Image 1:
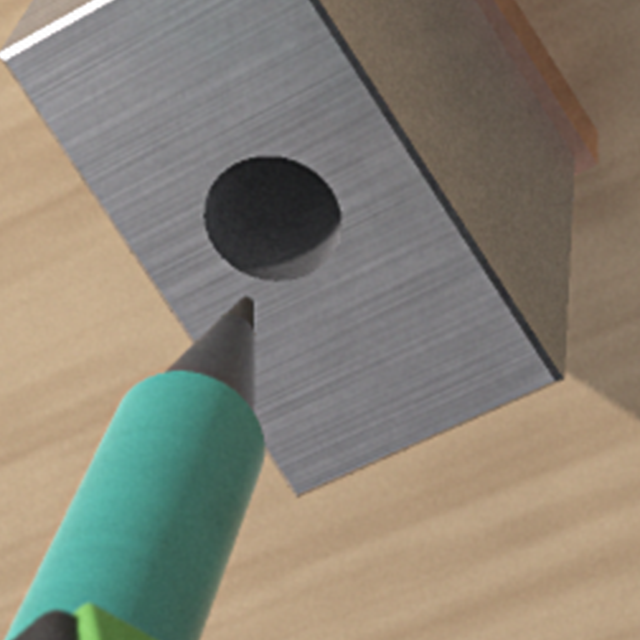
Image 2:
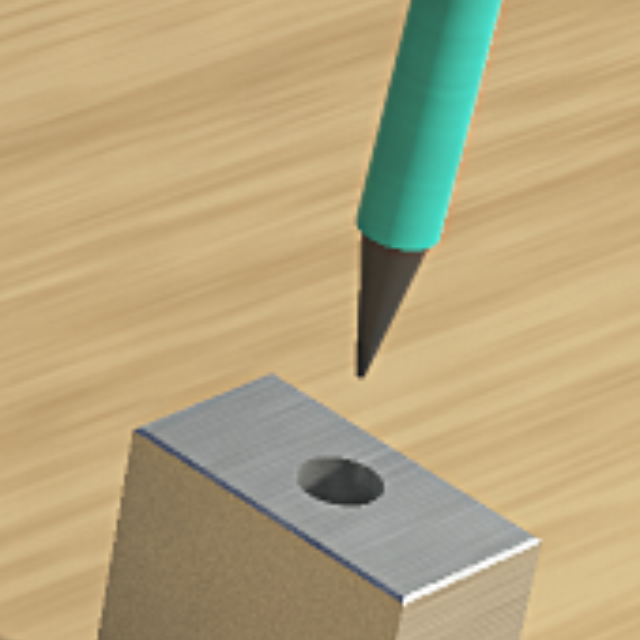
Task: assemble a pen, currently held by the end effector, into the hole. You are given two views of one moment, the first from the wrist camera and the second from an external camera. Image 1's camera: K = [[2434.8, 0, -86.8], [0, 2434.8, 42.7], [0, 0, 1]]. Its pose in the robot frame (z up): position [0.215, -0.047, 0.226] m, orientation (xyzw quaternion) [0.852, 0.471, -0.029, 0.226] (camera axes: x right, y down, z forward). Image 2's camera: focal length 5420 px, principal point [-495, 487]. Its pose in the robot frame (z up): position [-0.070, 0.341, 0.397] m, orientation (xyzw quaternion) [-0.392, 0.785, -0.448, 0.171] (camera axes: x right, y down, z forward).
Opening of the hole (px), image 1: [272, 219]
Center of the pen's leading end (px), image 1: [246, 302]
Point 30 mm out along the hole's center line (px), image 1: [214, 406]
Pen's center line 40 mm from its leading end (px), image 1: [121, 599]
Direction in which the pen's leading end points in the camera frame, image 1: [0.31, -0.34, 0.89]
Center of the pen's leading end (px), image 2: [360, 376]
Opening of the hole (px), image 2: [339, 481]
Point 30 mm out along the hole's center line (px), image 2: [381, 268]
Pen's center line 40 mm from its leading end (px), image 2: [434, 85]
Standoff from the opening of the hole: 15.2 mm
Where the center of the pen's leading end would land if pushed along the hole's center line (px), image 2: [339, 482]
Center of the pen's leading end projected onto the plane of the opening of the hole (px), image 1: [273, 215]
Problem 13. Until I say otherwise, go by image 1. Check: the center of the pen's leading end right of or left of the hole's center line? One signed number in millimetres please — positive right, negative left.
0.0
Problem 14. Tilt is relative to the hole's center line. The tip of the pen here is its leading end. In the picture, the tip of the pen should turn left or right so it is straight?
left
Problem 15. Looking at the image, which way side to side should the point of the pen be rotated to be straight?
Left
